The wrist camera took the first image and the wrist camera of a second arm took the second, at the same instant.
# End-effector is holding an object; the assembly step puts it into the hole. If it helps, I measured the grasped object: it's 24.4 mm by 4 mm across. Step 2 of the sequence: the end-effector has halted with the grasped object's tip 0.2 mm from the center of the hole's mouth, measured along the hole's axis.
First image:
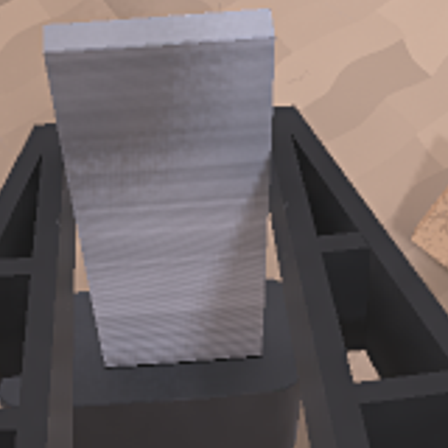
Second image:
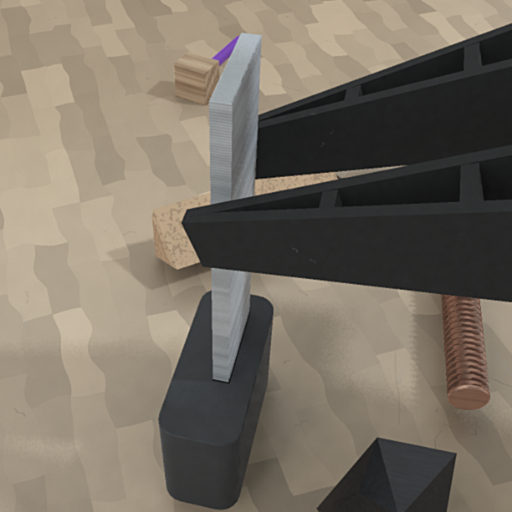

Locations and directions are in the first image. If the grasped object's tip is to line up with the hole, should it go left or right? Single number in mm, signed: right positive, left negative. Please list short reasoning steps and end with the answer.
Leading end at (182, 350), hole at (182, 351)
Gap along the axis ≈ 0.2 mm
Pushed straight in, it lands at (182, 351)
Its miss has a component of 0.1 px left
Scale that way ≈ 6.39 px/mm
Offset = 0.1 / 6.39 = 0.0 mm
Answer: 0.0
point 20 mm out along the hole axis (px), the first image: (178, 293)
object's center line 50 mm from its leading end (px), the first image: (169, 180)
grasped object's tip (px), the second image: (231, 344)
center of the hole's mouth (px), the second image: (232, 344)
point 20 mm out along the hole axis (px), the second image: (233, 292)
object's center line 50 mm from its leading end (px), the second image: (234, 193)
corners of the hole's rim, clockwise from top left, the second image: (234, 308), (250, 311), (229, 383), (212, 380)
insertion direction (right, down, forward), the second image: [0.00, 0.67, 0.74]
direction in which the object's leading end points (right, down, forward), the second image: [0.00, 0.67, 0.74]
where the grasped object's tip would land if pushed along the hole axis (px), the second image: (231, 344)

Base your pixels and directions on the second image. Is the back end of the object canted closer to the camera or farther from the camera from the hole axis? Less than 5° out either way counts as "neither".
neither
